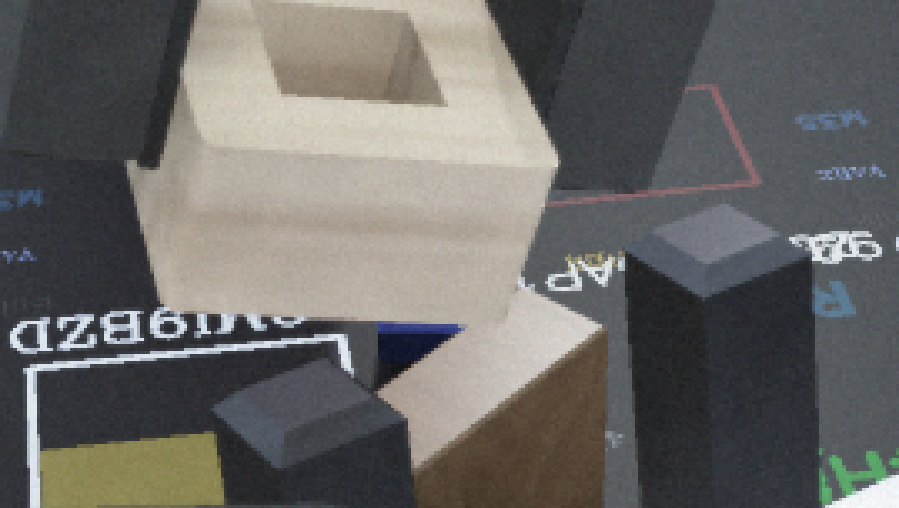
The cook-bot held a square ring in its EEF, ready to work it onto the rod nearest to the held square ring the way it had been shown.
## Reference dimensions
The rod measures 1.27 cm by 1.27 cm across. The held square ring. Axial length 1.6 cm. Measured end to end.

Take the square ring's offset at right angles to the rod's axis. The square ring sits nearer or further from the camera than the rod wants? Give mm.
Nearer, 2.8 mm.
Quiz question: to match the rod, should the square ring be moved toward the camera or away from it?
Away from it
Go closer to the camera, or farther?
Farther.
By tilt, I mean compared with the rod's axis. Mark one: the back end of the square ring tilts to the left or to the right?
right
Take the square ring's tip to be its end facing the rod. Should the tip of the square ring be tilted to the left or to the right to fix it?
The tip should be tilted to the right.
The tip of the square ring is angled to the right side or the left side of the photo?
It is angled to the left side.
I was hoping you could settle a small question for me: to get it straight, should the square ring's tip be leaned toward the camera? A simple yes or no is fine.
Yes
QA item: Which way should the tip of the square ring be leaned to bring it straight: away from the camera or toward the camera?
The tip should be leaned 10° toward the camera.
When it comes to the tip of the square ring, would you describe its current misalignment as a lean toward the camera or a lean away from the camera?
Away
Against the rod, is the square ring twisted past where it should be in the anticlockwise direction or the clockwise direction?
clockwise
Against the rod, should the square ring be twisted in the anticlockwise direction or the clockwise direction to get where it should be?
anticlockwise
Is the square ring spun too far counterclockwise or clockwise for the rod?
Clockwise
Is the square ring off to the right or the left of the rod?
It's off to the right.
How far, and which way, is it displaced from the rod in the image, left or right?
1.8 mm right
